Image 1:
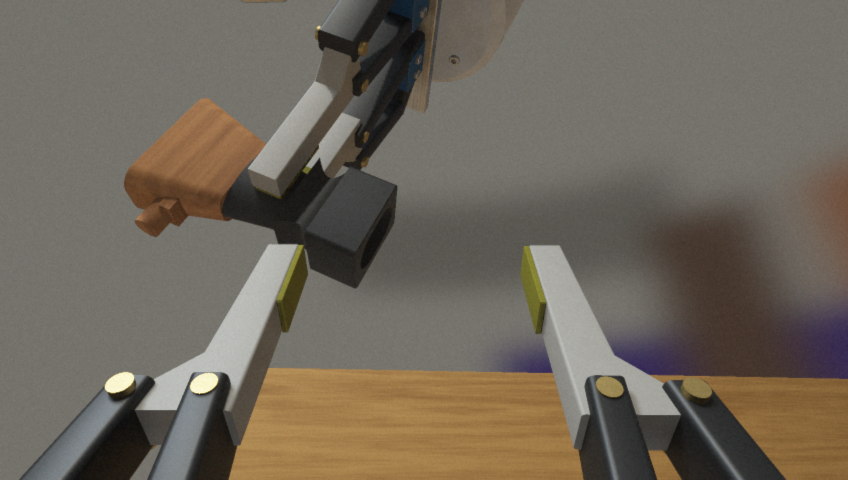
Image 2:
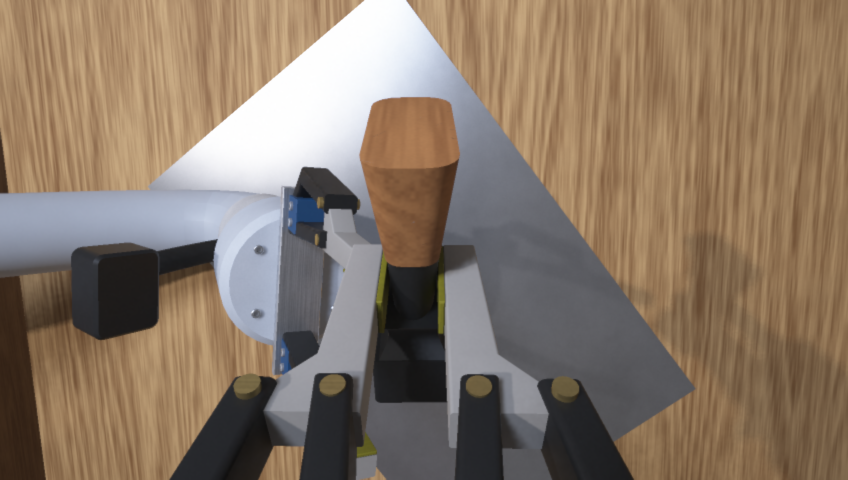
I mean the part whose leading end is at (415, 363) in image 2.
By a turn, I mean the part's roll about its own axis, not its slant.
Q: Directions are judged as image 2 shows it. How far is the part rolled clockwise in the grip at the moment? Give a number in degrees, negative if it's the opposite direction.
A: -1
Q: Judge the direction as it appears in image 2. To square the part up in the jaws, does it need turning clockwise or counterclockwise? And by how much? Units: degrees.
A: 1° clockwise
